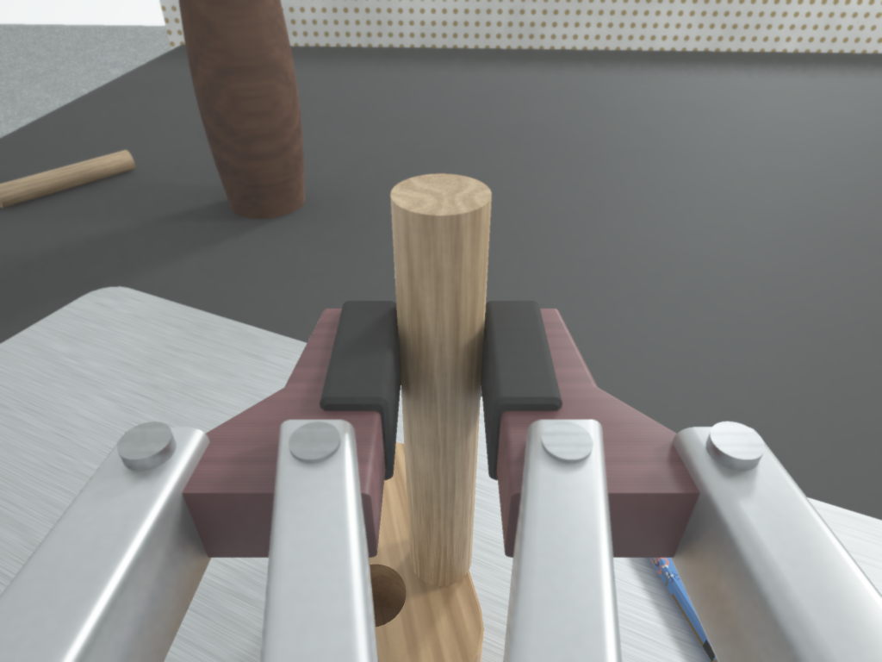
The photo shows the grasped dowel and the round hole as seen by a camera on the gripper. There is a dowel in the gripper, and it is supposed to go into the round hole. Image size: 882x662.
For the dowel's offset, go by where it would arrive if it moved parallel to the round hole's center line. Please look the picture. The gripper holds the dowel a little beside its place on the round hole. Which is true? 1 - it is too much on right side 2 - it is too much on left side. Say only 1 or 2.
1
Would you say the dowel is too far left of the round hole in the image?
No
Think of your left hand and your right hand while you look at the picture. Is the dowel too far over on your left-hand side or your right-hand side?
It's too far over on the right-hand side.
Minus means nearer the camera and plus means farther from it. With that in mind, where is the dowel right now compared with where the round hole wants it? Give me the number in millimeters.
+6 mm
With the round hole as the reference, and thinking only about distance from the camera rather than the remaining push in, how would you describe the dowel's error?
Further from the camera than the target
